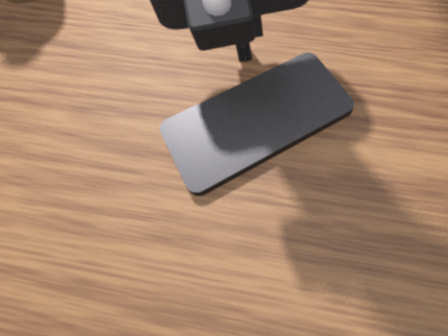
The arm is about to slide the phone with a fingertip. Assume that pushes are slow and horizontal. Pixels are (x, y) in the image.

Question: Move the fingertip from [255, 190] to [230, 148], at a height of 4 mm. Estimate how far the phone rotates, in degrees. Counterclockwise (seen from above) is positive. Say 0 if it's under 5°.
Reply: -20
